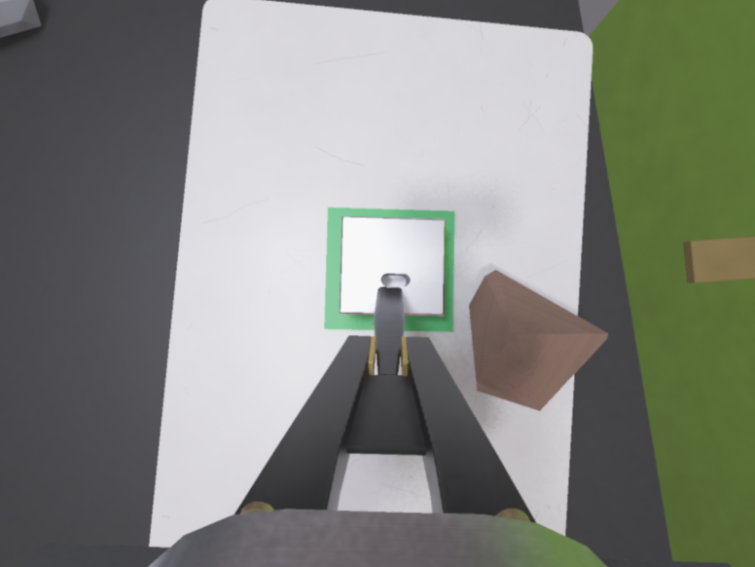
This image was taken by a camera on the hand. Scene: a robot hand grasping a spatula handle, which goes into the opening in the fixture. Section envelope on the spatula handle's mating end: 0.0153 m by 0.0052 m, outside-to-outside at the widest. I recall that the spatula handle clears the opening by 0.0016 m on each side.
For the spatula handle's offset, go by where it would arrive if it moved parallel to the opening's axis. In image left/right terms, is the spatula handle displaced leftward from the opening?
Yes
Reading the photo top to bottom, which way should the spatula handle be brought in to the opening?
Toward the top
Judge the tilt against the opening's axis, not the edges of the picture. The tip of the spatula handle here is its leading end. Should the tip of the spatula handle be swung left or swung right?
It should be swung left.
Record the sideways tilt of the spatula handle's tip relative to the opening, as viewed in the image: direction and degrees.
Right, 2.8°
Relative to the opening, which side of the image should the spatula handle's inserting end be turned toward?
Left
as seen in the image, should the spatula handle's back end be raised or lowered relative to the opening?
it should be raised.
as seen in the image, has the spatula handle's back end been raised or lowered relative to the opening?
it's been lowered.
